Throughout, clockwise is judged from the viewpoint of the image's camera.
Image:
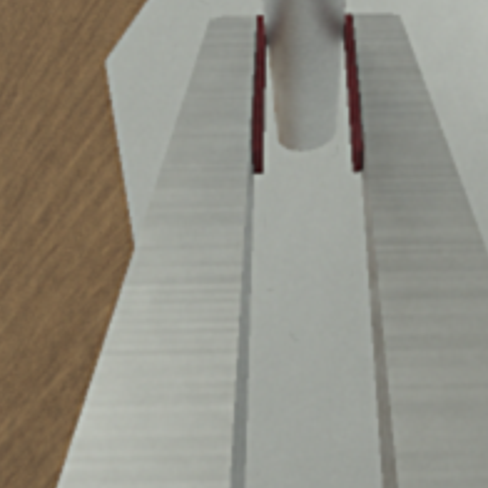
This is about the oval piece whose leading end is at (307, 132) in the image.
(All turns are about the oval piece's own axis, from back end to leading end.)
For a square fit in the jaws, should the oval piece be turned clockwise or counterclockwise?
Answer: clockwise
